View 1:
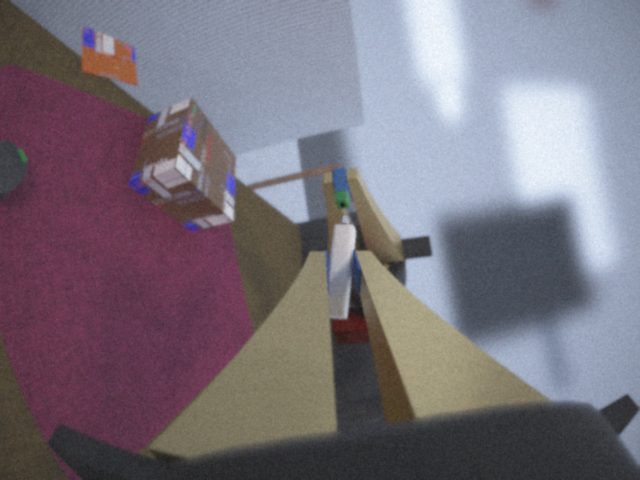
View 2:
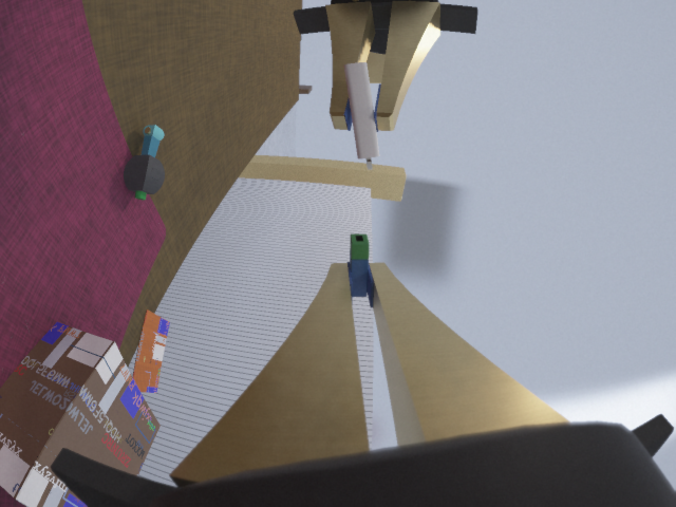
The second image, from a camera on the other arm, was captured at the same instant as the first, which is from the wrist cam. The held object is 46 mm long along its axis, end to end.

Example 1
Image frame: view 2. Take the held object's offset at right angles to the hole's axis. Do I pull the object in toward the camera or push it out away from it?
Pull it in toward the camera, 25.4 mm.

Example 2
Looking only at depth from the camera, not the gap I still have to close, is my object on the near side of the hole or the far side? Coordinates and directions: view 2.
It's on the far side.

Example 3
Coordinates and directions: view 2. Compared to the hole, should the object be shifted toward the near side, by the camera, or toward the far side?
Toward the near side, 25.4 mm.

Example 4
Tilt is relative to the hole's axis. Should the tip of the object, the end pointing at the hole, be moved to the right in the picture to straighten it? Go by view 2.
No

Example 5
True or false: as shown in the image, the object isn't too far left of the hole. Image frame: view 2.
True

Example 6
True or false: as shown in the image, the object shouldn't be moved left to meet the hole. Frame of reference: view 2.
False
